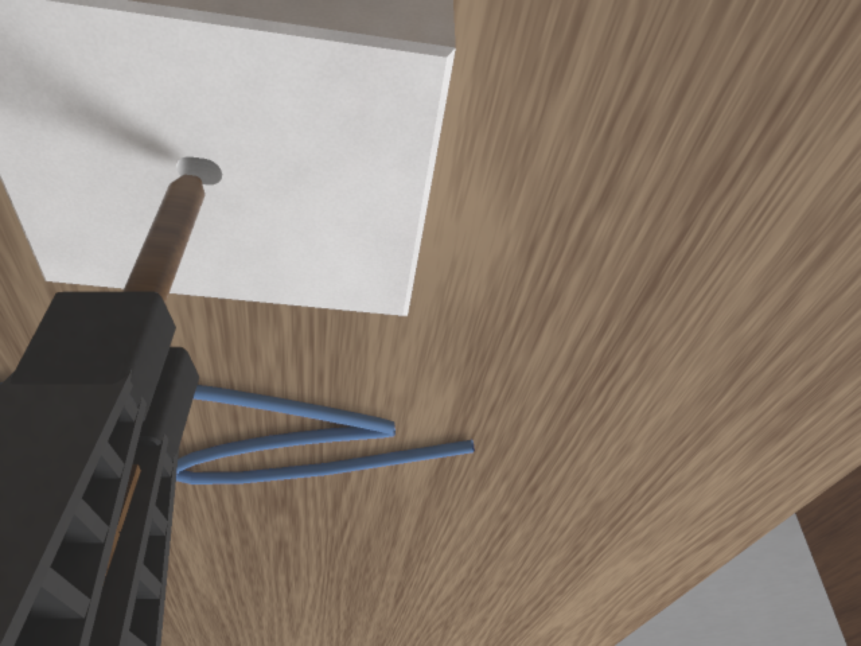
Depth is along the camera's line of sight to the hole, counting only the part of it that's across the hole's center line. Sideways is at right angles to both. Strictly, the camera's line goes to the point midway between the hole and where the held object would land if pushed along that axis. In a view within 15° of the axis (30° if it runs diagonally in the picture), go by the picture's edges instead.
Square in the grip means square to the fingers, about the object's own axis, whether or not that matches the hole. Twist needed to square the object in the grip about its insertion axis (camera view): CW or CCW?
CCW
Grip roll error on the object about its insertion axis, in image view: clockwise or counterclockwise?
clockwise
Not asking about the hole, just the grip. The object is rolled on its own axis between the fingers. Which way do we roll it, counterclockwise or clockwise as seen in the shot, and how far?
Counterclockwise, 9°
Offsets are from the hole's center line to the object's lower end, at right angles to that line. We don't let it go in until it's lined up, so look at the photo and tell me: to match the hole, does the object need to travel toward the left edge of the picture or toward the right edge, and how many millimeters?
Toward the right edge, 0.9 mm
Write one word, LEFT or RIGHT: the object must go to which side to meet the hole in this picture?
RIGHT
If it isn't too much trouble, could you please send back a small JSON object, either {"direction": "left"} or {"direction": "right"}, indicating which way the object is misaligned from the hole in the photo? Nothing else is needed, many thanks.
{"direction": "left"}
